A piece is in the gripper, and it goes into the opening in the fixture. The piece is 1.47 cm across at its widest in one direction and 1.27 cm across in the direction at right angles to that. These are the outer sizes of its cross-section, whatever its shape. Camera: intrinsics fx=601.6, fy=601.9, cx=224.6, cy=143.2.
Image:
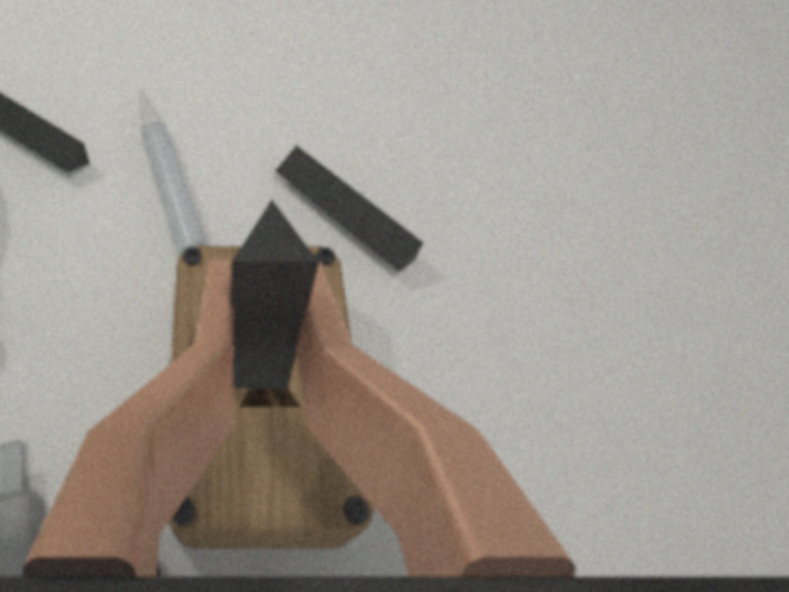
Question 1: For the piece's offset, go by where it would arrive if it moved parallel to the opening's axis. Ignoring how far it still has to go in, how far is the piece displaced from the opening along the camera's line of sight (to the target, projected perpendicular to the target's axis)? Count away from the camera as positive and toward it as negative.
-5.3 mm
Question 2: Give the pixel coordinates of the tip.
(258, 371)
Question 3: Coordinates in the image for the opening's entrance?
(269, 388)
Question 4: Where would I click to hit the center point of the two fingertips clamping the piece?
(263, 300)
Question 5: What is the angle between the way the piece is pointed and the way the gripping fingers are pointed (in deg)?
62
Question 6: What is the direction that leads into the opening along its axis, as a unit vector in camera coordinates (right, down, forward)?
[0.00, 0.64, 0.77]
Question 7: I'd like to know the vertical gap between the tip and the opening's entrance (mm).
28.4
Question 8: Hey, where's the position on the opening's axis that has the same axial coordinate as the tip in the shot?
(275, 353)
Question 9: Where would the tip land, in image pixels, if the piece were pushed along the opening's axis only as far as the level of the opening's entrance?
(253, 404)
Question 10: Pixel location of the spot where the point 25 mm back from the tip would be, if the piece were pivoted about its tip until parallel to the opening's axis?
(262, 331)
